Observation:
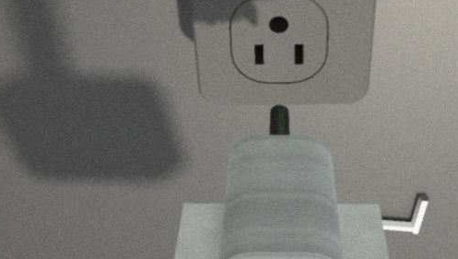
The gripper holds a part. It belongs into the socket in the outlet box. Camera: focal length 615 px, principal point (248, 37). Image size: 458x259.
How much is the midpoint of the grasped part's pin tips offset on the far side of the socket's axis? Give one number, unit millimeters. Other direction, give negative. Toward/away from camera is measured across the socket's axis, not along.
0.5
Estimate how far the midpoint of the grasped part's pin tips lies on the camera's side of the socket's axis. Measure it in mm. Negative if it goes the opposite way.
-0.5
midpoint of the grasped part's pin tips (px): (279, 129)
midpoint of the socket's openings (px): (278, 40)
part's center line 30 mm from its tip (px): (280, 219)
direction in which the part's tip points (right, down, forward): [0.04, -0.53, 0.85]
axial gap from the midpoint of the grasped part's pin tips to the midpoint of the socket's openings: 41.8 mm
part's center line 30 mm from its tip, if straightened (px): (280, 219)
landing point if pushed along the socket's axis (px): (278, 42)
